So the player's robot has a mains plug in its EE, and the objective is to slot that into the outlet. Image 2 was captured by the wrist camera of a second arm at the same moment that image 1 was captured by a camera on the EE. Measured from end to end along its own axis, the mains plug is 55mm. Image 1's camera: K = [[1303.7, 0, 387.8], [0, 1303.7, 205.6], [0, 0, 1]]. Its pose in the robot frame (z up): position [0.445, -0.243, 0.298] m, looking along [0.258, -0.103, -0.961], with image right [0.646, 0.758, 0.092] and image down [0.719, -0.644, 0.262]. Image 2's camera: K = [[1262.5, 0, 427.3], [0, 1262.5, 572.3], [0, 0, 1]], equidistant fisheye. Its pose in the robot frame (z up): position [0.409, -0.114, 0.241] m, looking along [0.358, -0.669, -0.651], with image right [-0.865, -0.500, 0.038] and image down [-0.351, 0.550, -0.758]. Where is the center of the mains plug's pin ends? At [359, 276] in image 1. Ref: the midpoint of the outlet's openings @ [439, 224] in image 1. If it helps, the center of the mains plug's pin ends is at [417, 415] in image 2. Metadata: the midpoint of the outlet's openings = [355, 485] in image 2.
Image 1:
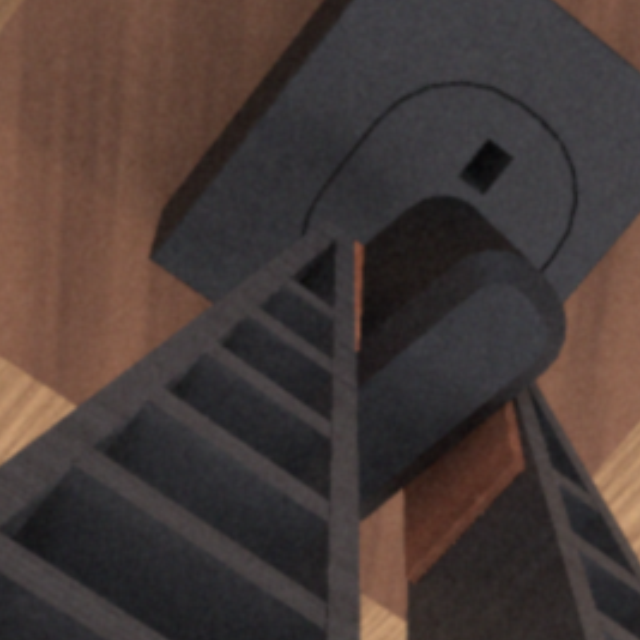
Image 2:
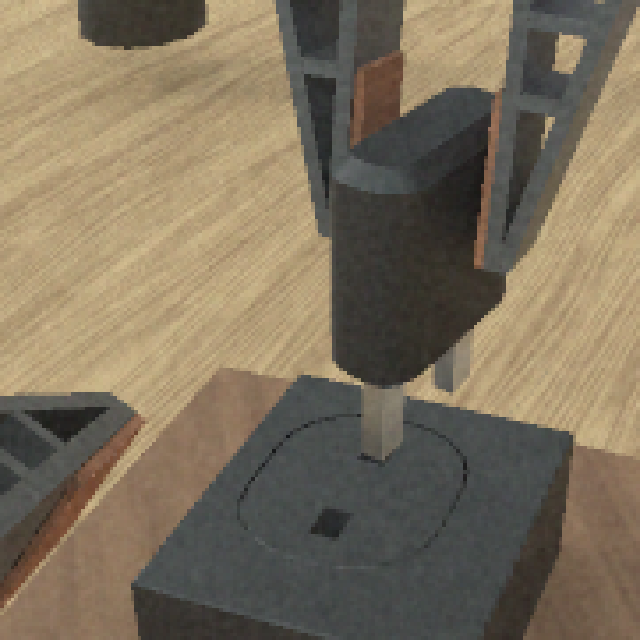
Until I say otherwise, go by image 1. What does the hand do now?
Swing the mains plug's back end 3° left and 4° away from the camera, pivoting on its tip. Twist it 13° counterclockwise, as seen from its back end. Shift the mains plug 13.5 mm right and 0.7 mm towards the camera. Then guide it straight in.
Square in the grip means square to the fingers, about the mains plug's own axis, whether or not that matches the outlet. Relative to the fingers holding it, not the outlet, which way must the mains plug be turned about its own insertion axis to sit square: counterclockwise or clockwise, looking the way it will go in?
Counterclockwise
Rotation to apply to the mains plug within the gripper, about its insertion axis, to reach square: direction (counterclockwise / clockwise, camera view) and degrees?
counterclockwise, 13°
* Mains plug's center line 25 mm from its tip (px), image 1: [379, 323]
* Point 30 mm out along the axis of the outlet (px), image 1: [469, 289]
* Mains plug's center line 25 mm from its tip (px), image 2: [422, 292]
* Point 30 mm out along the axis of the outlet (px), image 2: [356, 332]
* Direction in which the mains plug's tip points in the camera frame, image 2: [-0.04, 0.70, 0.71]
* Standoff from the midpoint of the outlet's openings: 8.9 mm
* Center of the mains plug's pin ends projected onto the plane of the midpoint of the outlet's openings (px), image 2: [416, 457]
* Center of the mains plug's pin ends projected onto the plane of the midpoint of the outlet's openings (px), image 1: [355, 257]
